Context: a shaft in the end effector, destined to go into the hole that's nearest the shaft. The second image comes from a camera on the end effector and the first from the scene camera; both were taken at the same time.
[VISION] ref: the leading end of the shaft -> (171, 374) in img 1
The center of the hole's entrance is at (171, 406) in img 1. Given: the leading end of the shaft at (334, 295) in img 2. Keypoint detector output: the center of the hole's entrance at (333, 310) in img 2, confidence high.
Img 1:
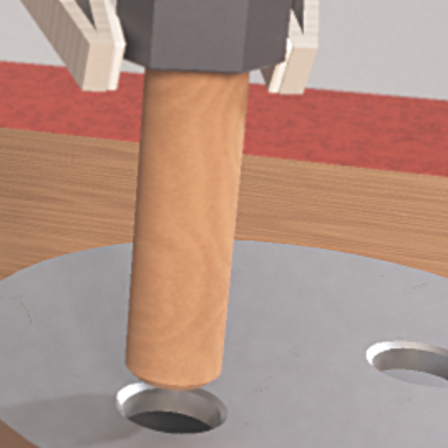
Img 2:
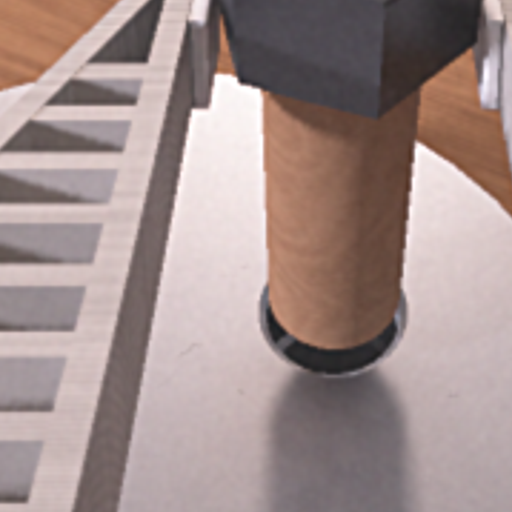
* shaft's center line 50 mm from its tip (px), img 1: (192, 127)
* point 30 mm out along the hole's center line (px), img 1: (184, 267)
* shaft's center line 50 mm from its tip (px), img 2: (341, 81)
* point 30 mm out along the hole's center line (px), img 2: (336, 189)
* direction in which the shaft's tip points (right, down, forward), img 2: [-0.02, 0.63, 0.78]
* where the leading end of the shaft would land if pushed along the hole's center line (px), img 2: (333, 319)
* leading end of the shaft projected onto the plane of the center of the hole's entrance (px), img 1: (169, 402)
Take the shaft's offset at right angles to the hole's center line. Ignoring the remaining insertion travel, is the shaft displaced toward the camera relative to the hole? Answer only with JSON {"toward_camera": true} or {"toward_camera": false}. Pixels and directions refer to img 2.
{"toward_camera": true}
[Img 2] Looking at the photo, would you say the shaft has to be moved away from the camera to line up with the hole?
Yes
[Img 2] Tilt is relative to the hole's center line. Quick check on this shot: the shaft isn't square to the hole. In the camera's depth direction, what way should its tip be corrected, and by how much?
Toward the camera, 2°
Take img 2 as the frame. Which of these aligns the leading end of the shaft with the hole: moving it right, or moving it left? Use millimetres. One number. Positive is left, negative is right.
0.1
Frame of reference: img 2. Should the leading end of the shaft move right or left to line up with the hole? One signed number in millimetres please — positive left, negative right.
0.1
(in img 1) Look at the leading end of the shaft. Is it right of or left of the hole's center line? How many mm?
left, 0.5 mm
